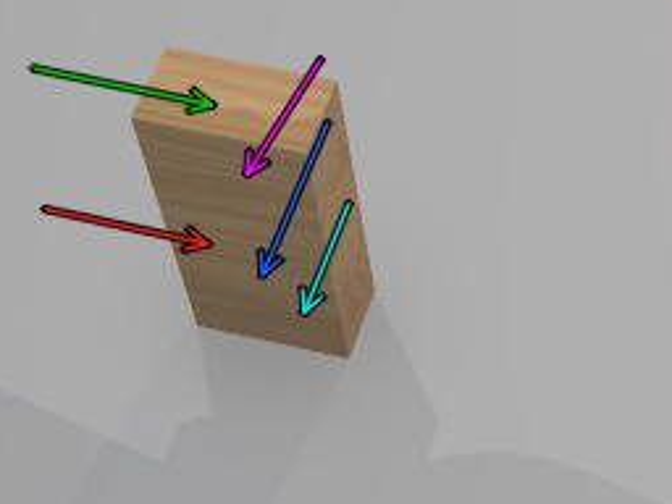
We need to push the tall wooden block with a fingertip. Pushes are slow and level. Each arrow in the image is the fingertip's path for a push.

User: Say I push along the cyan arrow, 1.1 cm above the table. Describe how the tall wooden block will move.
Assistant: It slides, and turns clockwise by about 35° (seen from above).
